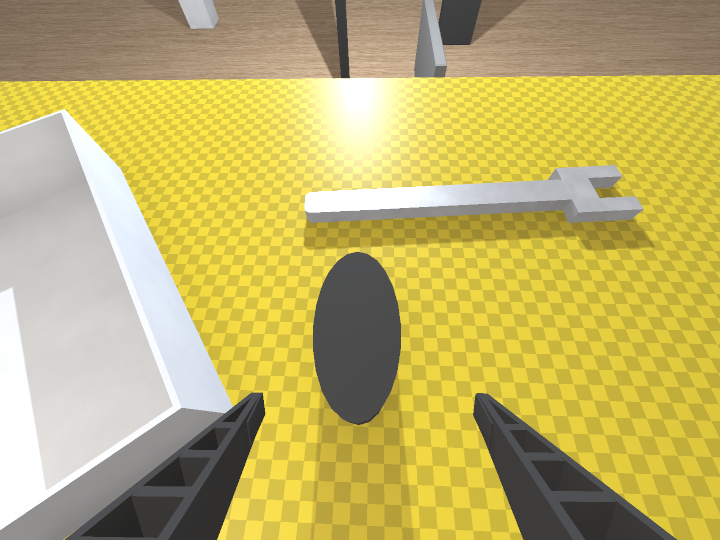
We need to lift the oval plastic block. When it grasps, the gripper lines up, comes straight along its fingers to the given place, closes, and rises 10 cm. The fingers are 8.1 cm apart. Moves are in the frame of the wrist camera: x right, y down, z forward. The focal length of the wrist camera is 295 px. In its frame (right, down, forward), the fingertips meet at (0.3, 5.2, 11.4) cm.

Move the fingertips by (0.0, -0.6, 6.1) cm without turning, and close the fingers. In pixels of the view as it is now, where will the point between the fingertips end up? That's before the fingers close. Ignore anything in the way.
(365, 346)

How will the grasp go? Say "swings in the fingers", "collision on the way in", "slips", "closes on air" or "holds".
holds
